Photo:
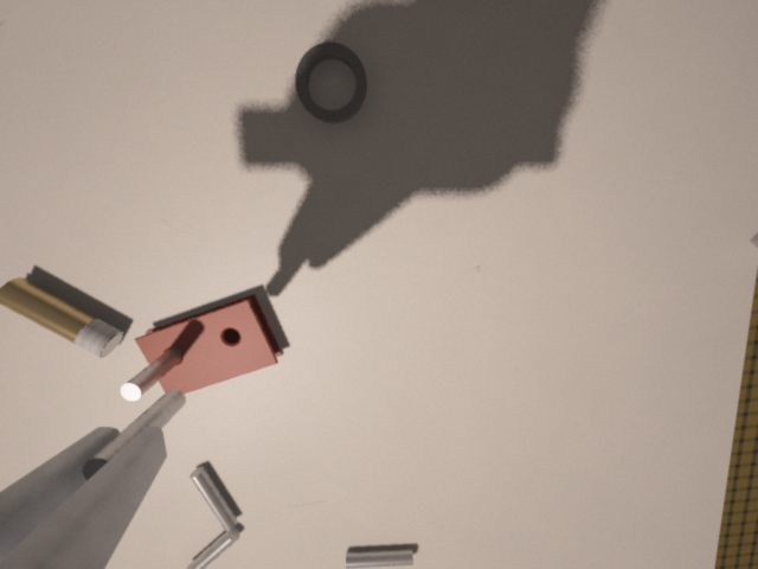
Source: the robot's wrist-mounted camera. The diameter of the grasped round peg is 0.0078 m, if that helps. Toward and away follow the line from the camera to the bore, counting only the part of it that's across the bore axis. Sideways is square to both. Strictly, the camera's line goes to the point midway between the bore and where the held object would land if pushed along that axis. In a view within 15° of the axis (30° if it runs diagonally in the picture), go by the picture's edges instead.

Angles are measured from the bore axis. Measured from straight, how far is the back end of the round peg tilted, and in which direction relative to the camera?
7°, toward the camera
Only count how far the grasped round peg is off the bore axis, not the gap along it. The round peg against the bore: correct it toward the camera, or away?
toward the camera
